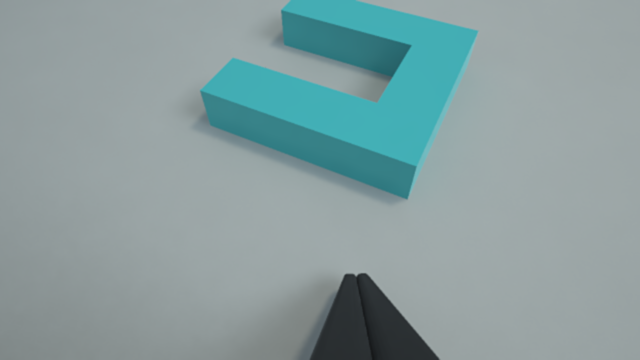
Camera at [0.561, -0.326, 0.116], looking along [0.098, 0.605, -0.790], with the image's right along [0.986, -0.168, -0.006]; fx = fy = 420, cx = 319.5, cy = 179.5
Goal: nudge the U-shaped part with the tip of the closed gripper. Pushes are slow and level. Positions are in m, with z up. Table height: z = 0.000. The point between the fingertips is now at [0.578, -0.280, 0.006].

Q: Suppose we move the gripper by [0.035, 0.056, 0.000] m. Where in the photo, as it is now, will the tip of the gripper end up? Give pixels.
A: [415, 126]

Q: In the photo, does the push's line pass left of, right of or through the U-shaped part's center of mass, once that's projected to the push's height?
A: Right of it

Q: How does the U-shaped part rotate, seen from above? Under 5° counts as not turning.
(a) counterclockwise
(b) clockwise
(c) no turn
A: a

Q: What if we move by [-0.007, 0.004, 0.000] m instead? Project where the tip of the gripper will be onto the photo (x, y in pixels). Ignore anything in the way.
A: [326, 274]
